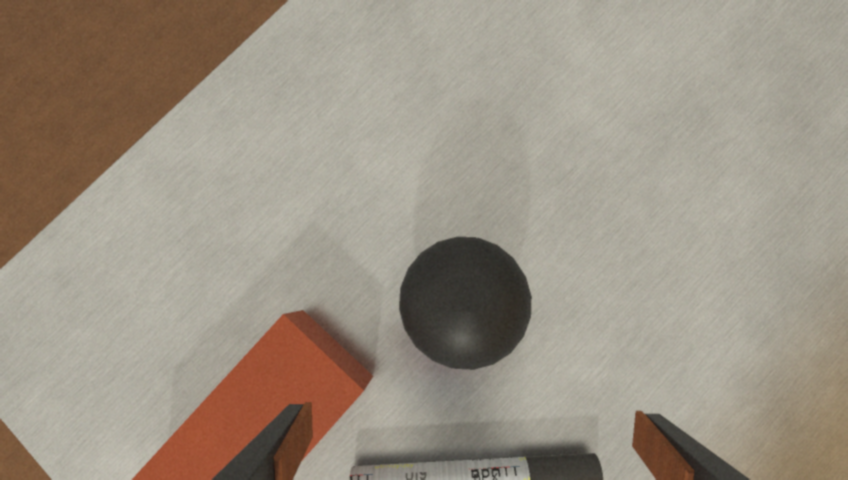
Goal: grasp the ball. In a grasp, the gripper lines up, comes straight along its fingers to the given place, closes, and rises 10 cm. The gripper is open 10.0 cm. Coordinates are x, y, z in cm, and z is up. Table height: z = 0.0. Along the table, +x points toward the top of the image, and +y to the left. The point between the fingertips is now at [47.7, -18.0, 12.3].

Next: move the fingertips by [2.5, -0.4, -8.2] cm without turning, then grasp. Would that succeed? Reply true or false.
true

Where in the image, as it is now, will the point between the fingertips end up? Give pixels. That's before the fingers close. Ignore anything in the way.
[463, 319]

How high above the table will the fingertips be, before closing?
4.1 cm
